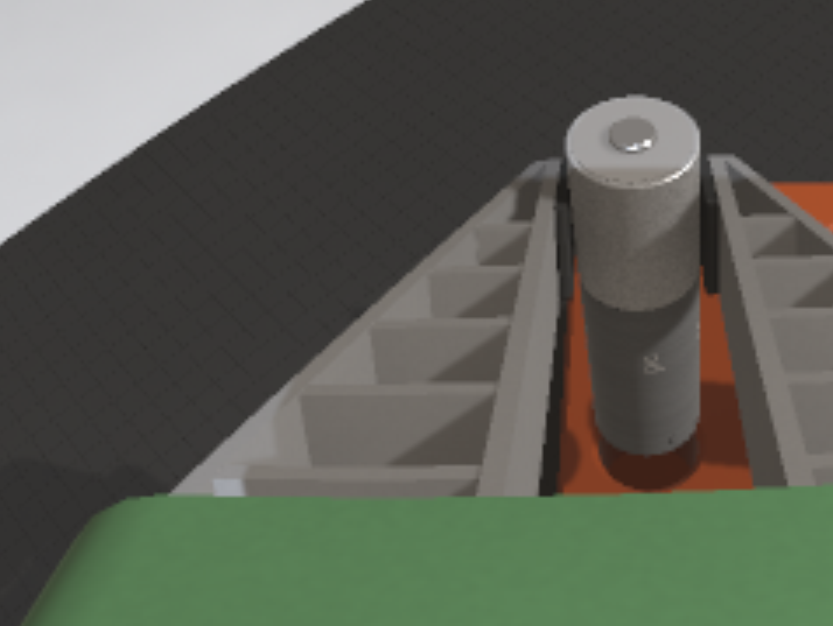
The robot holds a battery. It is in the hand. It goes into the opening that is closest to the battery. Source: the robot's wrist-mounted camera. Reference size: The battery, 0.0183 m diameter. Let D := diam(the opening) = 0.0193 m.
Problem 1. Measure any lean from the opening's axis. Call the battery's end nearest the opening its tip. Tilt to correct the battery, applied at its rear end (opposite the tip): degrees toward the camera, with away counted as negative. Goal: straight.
2°

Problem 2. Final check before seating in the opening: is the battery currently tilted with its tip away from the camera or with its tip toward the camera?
It is tilted with its tip 2° toward the camera.

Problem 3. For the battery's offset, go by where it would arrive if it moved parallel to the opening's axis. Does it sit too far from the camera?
No.

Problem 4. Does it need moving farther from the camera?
Yes.
